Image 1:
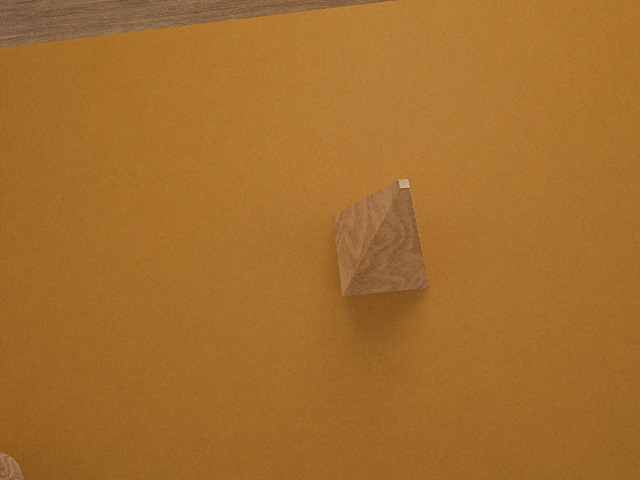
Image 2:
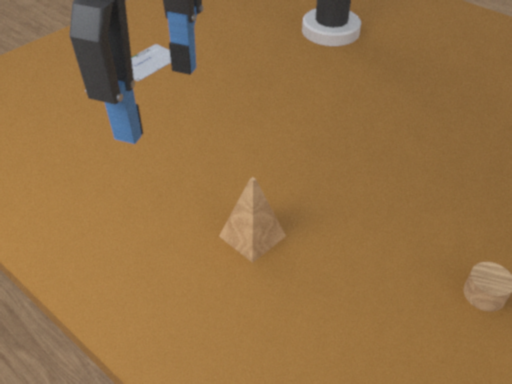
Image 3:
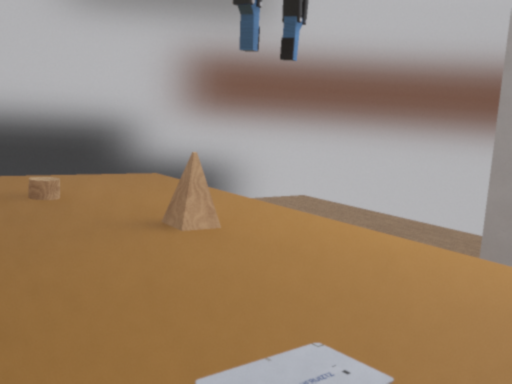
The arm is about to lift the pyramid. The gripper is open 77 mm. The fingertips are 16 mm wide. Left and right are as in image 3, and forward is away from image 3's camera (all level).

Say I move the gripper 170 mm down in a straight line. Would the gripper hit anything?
No.
